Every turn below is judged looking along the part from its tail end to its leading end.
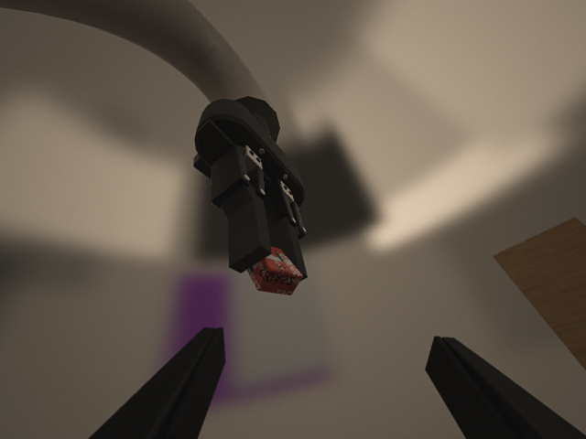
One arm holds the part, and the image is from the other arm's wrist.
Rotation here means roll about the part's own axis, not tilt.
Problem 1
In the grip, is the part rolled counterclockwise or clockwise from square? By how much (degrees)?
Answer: Clockwise, 15°
